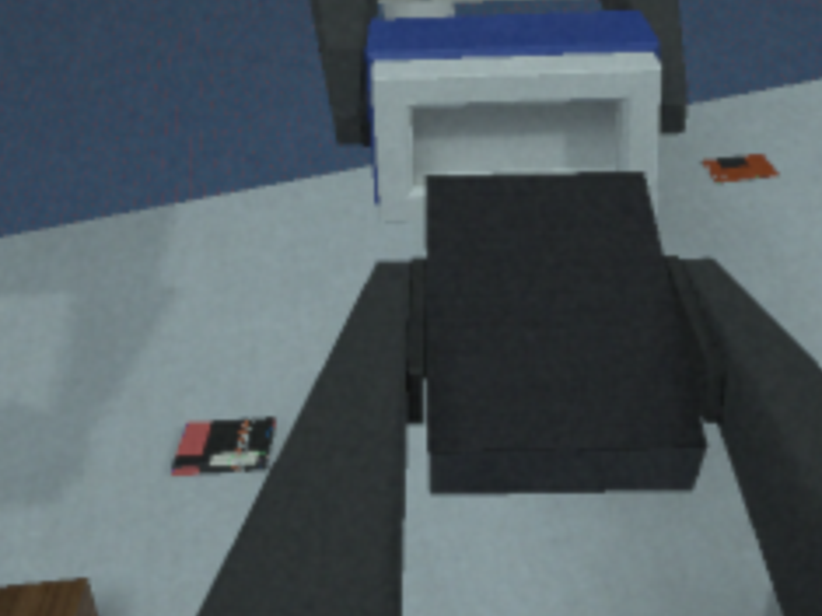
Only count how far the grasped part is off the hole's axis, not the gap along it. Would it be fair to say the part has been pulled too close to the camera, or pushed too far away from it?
pulled
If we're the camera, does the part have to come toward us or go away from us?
away from us
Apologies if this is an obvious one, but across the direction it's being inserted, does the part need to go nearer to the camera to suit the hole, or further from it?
further
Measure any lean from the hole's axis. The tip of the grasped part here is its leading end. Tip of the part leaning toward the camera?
Yes
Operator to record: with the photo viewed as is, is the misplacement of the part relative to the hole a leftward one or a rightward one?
Rightward
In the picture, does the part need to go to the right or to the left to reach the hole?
It needs to go to the left.
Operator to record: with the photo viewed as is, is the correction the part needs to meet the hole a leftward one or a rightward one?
Leftward
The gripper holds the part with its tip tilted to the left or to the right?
The tip is tilted to the right.
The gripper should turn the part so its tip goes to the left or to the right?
So the tip goes to the left.
